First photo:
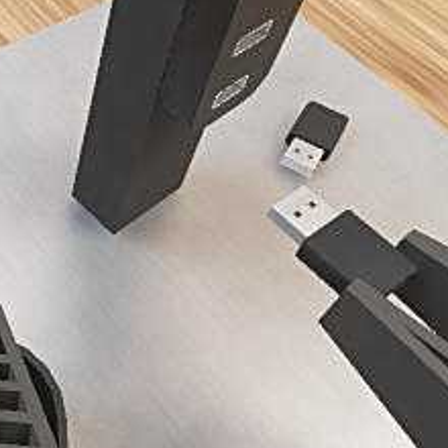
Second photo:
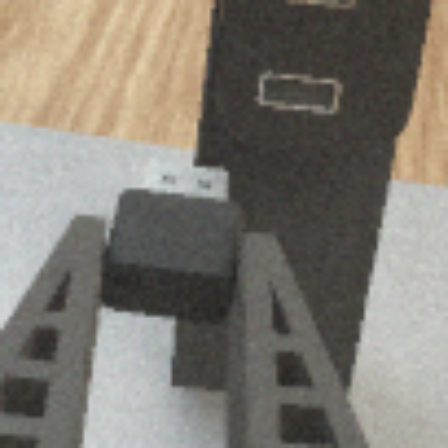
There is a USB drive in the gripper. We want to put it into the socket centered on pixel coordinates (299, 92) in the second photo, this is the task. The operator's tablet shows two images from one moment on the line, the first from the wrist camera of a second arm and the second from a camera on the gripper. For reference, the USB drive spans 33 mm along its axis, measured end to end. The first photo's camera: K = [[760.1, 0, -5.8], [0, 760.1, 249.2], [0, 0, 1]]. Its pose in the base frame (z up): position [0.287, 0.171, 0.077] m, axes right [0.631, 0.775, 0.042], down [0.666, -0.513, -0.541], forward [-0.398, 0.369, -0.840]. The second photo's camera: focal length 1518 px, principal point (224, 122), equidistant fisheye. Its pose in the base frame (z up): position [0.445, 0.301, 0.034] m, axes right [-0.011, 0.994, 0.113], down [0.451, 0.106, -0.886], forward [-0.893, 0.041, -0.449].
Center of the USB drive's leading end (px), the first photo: (284, 200)
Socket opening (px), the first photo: (230, 91)
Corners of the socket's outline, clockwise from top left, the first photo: (217, 95), (247, 76), (241, 88), (212, 107)
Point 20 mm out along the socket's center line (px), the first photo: (286, 135)
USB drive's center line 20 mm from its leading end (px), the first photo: (347, 253)
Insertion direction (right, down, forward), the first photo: [-0.63, -0.67, 0.40]
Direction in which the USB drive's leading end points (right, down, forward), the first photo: [-0.59, -0.68, 0.44]
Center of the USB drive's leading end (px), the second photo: (187, 178)
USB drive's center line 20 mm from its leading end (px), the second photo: (175, 244)
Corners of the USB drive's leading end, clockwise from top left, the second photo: (149, 159), (229, 170), (226, 197), (146, 186)
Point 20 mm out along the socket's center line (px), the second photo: (303, 148)
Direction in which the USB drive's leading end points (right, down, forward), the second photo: [0.07, -0.42, 0.91]
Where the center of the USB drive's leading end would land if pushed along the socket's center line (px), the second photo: (194, 81)
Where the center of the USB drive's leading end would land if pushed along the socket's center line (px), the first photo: (186, 120)

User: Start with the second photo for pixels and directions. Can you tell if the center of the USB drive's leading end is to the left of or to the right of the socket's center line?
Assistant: Left

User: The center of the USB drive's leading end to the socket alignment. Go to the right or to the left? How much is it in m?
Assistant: Right, 0.0177 m

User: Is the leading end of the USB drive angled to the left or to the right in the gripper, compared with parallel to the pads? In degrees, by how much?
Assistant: Right, 3°

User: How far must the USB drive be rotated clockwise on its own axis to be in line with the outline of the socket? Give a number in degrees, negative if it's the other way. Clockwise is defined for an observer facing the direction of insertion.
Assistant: 0

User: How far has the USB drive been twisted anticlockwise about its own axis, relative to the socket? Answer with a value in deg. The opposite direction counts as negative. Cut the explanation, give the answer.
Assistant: 0

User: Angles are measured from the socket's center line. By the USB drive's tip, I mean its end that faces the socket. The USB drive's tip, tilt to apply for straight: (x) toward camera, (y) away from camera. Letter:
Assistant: x

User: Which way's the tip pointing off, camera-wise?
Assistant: Away from the camera.

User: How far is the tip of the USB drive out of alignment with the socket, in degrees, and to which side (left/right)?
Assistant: 3 degrees, right

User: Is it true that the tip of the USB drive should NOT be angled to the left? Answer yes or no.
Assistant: no

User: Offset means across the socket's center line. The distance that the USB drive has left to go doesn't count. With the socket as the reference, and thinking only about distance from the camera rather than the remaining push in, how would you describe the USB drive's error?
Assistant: Closer to the camera than the target

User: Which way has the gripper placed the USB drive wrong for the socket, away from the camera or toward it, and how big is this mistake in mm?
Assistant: Toward the camera, 2.3 mm.
